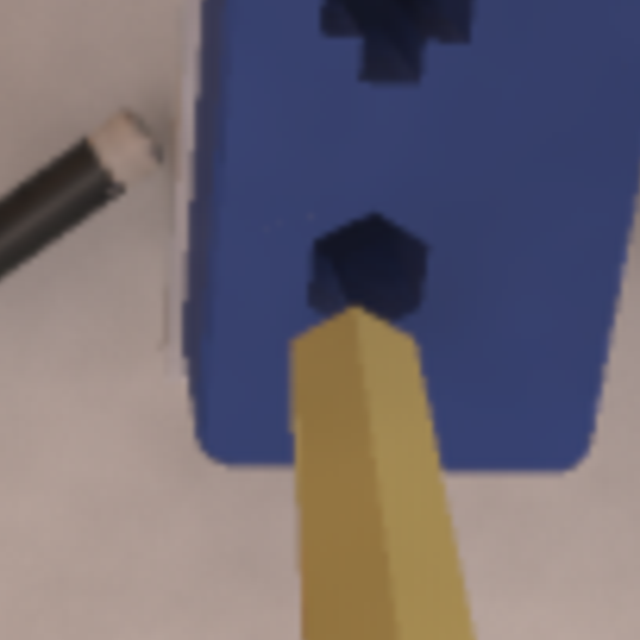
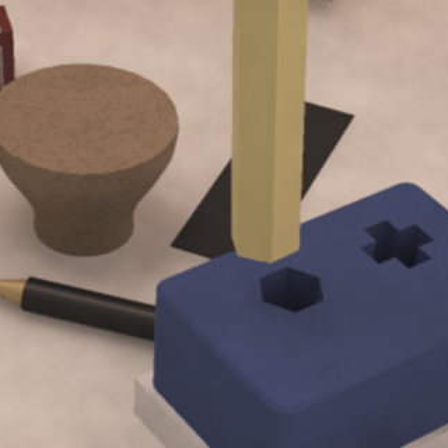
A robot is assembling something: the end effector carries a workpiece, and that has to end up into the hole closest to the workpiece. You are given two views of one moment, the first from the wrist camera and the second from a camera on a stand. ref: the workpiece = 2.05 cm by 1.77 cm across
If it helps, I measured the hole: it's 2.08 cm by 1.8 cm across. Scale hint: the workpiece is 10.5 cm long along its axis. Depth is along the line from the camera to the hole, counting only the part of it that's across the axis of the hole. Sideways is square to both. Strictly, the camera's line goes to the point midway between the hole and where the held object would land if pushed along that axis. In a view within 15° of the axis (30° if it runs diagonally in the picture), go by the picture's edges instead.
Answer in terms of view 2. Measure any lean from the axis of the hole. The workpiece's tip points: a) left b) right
b
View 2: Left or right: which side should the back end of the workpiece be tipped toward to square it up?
Right
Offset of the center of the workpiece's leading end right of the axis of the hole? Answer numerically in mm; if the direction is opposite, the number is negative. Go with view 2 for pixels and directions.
-8.9
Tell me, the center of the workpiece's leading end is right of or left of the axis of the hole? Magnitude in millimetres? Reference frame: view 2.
Left, 8.9 mm
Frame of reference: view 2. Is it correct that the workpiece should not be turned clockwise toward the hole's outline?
No
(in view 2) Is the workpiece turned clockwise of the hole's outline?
No.
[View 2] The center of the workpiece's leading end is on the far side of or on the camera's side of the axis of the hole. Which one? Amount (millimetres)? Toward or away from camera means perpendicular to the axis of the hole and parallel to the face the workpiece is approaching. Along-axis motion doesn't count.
Camera's side, 2.3 mm
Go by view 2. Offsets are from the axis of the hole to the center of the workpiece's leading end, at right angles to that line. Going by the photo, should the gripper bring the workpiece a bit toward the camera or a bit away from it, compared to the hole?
A bit away from the camera, 2.3 mm.
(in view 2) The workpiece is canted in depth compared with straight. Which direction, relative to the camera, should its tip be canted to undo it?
Away from the camera
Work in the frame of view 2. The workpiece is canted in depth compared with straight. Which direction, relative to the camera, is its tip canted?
Toward the camera
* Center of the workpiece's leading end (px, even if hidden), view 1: [352, 368]
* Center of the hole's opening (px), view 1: [367, 275]
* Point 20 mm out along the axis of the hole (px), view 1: [388, 324]
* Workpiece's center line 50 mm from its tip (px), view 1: [371, 527]
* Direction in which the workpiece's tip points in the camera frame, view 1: [0.00, -0.48, 0.88]
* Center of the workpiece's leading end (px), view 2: [265, 245]
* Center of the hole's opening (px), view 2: [291, 289]
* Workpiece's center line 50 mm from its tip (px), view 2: [268, 91]
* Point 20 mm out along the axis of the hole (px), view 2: [297, 236]
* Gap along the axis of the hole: 17.2 mm
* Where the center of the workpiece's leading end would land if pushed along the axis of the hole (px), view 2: [260, 291]
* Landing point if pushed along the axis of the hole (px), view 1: [336, 324]
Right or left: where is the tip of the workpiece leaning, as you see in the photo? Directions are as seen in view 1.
right
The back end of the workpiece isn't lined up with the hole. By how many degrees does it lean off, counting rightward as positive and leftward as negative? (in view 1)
-4.9°
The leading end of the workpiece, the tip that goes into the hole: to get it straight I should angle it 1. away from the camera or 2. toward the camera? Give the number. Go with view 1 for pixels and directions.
2
